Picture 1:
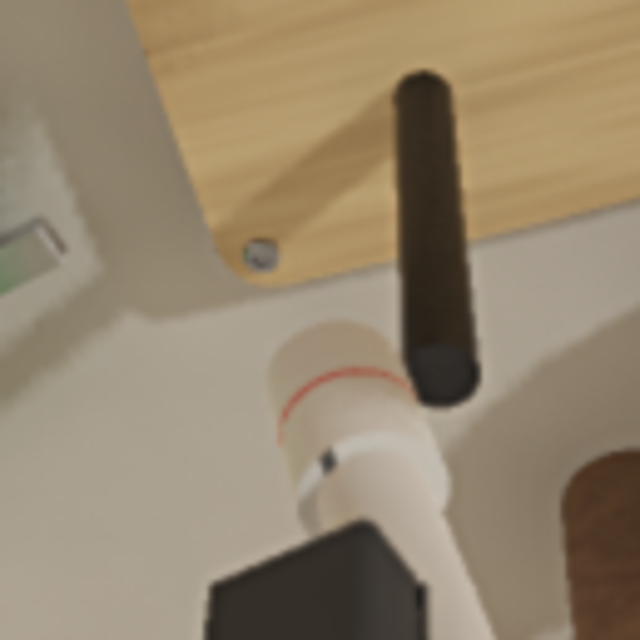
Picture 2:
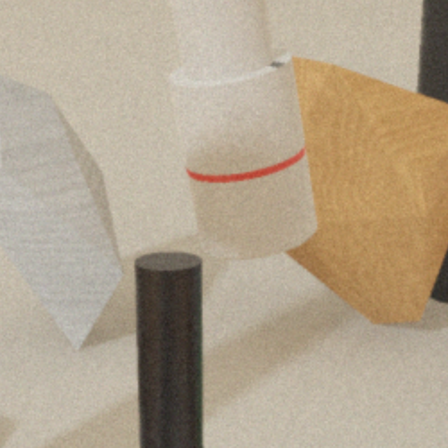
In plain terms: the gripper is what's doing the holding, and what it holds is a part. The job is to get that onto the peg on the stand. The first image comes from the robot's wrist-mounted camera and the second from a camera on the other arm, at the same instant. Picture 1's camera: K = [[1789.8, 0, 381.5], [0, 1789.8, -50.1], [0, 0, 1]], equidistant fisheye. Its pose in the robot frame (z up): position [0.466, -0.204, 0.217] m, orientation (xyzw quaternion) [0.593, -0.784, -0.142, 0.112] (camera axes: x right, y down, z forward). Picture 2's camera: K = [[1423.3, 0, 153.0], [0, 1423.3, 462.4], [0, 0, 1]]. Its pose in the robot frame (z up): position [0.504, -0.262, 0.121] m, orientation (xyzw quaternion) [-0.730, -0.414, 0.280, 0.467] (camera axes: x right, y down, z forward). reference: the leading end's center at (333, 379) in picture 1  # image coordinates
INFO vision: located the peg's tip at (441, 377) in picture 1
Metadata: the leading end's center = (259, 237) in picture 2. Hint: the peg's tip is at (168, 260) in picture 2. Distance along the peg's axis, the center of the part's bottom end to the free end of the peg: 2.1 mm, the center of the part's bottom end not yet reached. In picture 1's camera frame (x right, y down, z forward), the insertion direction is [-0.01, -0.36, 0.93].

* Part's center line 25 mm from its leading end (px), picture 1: (387, 536)
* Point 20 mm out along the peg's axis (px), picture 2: (165, 76)
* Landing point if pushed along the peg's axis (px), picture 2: (258, 255)
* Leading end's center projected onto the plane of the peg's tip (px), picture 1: (333, 366)
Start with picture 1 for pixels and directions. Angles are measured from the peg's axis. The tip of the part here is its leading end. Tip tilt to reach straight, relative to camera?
2° toward the camera.
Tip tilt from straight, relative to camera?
2° away from the camera.
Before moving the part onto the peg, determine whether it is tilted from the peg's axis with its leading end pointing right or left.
Left
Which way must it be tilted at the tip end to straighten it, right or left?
right
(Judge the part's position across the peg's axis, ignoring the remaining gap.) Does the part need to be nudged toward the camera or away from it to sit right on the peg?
Away from it
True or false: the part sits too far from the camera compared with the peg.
False
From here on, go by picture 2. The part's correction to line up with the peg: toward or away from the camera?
Toward
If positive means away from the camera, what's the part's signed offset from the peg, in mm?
+1.6 mm
